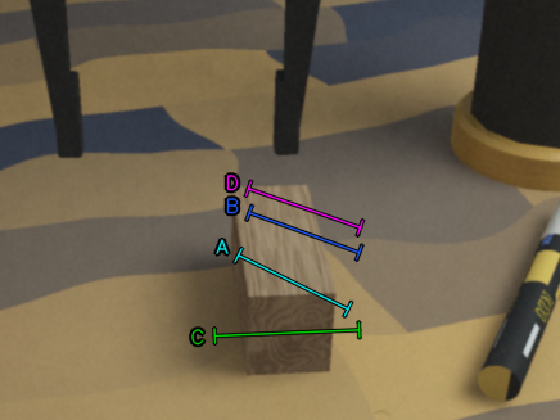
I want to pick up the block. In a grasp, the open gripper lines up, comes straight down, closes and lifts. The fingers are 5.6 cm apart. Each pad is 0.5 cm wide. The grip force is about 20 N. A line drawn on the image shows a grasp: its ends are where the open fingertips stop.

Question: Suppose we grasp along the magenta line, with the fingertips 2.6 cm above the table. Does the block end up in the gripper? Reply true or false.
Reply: false
